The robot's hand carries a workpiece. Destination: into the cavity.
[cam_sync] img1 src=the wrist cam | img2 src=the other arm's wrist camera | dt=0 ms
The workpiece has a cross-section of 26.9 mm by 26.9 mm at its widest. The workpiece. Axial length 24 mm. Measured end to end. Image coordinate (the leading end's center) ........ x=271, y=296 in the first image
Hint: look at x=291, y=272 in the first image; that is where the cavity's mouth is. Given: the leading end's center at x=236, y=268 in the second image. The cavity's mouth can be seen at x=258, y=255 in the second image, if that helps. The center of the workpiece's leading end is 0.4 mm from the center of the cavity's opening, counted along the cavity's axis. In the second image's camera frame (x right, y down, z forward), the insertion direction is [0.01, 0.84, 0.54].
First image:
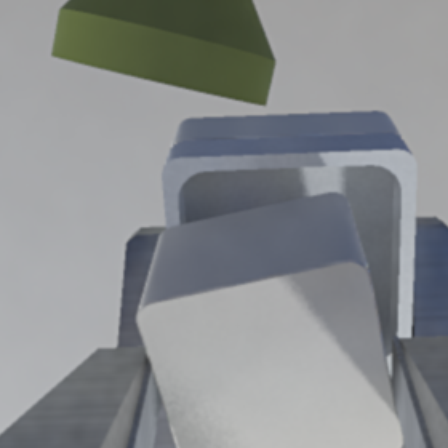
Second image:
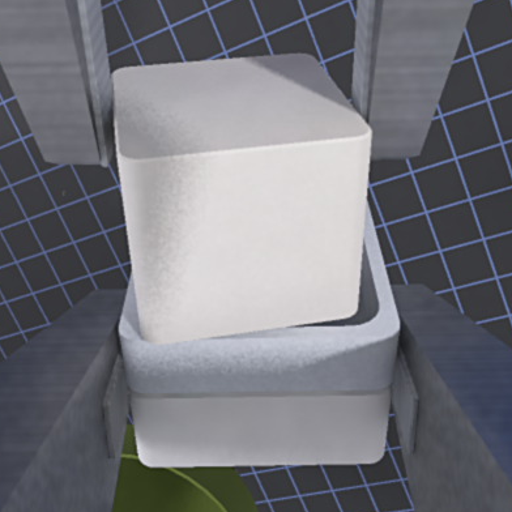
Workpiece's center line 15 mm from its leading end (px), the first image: x=272, y=345
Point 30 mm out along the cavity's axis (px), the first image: x=301, y=380
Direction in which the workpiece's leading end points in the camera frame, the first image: [0.00, -0.40, 0.91]
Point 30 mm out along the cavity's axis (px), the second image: x=254, y=44
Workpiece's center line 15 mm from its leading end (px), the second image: x=232, y=170
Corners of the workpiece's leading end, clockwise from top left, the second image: x=130, y=227, x=307, y=206, x=362, y=317, x=142, y=349
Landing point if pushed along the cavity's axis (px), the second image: x=236, y=270
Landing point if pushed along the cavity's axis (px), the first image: x=271, y=294
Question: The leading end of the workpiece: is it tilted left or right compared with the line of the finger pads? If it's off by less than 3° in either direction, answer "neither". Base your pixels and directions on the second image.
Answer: neither
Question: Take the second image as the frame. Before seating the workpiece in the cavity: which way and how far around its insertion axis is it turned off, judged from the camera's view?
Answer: counterclockwise 11°
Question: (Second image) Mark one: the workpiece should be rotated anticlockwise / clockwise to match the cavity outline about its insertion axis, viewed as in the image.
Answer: clockwise
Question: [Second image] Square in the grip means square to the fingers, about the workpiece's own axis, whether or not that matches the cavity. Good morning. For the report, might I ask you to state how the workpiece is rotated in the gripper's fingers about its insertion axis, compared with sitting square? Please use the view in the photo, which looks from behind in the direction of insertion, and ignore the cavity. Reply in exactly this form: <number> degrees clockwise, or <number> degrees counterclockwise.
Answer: 11 degrees counterclockwise
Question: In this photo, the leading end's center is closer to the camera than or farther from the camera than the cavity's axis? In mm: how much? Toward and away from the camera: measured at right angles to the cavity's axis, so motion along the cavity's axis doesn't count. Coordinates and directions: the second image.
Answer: 3 mm closer
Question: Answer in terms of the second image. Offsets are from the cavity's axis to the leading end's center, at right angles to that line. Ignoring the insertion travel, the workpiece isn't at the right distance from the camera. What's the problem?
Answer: It's too close to the camera.
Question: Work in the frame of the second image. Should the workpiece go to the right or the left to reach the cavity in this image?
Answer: The right
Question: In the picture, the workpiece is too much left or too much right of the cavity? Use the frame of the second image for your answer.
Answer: Too much left
